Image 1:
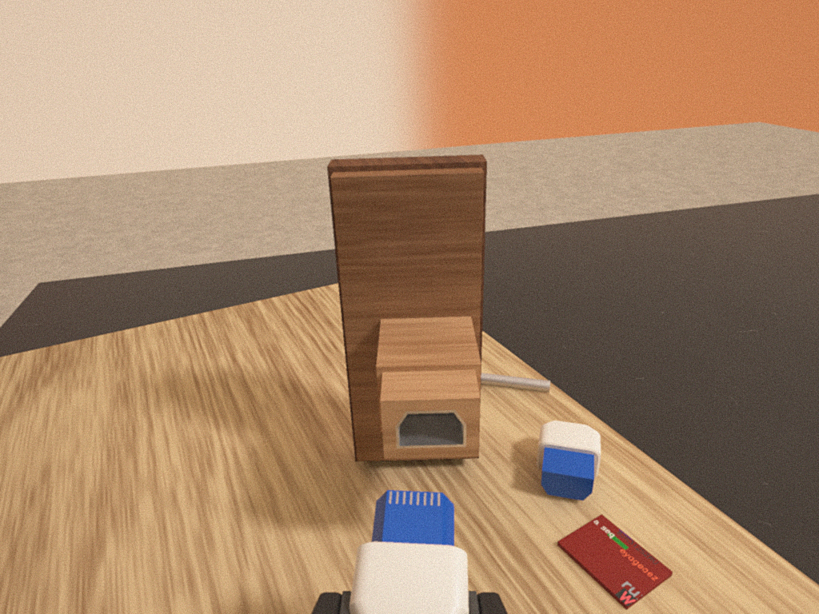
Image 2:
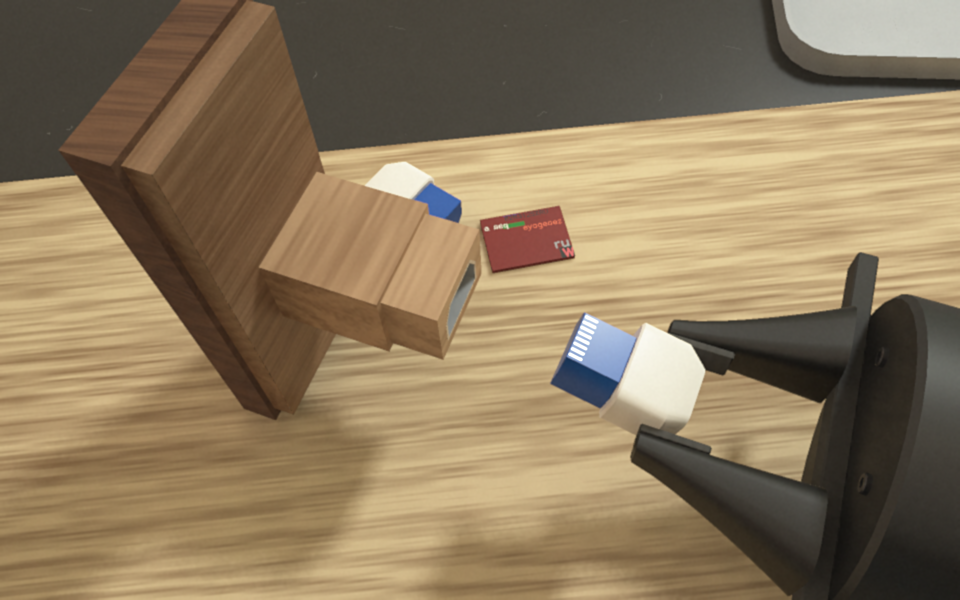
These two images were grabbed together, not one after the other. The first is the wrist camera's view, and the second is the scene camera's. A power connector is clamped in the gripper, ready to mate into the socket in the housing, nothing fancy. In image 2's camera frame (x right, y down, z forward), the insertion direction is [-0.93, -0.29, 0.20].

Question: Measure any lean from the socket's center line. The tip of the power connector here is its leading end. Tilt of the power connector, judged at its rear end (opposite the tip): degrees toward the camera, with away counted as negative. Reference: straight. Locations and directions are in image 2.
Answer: -9°

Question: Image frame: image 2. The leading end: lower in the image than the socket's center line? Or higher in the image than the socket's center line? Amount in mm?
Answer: lower, 3.8 mm

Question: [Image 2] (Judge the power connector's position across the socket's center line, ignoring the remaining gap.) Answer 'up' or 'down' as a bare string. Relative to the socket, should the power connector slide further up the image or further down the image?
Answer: up

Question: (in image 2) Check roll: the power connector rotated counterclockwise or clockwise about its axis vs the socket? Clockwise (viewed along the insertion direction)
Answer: clockwise

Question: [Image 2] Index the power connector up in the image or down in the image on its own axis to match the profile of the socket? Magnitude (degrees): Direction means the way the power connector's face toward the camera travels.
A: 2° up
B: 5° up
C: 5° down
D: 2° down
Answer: D

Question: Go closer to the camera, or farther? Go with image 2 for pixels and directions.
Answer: Farther.

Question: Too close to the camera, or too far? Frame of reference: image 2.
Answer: Too close.

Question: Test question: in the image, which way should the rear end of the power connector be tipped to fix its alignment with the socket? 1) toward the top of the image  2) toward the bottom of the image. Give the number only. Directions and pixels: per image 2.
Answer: 1

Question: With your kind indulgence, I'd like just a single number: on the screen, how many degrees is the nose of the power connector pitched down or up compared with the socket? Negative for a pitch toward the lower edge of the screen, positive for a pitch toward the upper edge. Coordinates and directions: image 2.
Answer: +9°
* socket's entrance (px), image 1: (430, 429)
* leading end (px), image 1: (415, 504)
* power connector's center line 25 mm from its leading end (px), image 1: (409, 603)
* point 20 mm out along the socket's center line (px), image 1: (433, 474)
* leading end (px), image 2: (569, 343)
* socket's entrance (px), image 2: (461, 295)
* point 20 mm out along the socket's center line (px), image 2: (529, 316)
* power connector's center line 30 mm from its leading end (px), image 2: (671, 394)
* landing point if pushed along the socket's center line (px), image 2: (453, 307)
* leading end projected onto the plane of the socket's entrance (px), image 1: (414, 425)

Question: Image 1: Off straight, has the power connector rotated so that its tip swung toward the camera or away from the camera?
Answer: Toward the camera

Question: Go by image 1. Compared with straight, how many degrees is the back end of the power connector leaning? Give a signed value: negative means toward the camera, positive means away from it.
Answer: +12°

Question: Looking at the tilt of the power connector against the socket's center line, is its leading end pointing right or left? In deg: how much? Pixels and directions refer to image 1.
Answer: right, 4°
